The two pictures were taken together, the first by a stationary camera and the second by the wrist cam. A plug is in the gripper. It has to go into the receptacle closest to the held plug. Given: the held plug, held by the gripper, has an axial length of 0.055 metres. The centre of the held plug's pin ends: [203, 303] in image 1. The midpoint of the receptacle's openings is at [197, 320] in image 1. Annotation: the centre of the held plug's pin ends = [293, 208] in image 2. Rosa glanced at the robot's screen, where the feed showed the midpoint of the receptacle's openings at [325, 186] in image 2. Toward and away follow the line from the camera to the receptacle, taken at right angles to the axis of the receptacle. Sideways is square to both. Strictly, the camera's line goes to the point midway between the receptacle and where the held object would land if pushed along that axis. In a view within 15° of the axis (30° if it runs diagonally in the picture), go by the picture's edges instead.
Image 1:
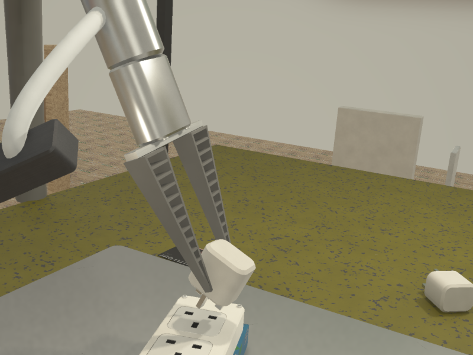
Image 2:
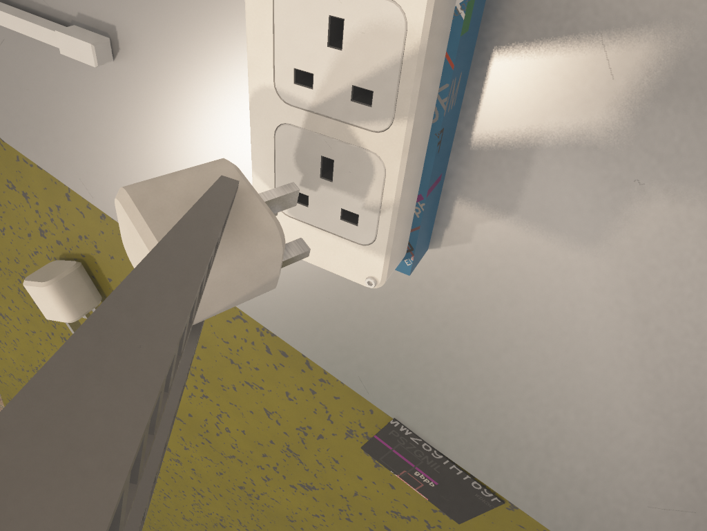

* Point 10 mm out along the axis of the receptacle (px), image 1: [198, 310]
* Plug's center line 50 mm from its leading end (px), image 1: [230, 258]
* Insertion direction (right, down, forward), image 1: [-0.07, 0.96, 0.27]
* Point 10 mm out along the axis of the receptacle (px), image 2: [311, 198]
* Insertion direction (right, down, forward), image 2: [0.46, -0.54, 0.70]
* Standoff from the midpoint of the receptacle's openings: 16.2 mm
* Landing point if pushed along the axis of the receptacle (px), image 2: [316, 188]
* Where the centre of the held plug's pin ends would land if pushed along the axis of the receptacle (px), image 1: [202, 320]

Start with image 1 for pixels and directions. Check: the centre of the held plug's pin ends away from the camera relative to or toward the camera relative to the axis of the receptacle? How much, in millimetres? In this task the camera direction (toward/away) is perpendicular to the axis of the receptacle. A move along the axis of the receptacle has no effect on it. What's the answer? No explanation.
Away, 1.1 mm

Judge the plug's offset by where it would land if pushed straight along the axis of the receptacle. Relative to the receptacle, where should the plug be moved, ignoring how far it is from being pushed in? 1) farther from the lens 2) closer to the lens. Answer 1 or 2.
2

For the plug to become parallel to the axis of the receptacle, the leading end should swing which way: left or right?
Right

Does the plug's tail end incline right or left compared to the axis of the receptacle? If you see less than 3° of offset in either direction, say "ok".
Right

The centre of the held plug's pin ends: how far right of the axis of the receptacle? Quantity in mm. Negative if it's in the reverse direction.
4.3

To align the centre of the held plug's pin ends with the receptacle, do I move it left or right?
Left

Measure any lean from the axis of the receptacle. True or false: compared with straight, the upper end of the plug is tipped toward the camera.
True

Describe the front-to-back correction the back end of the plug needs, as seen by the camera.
Leaning away from the camera

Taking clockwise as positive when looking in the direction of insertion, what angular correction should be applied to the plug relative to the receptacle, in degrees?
-14°

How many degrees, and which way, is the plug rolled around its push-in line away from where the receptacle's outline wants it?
14° clockwise.

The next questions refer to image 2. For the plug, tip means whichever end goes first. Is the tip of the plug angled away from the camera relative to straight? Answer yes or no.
no
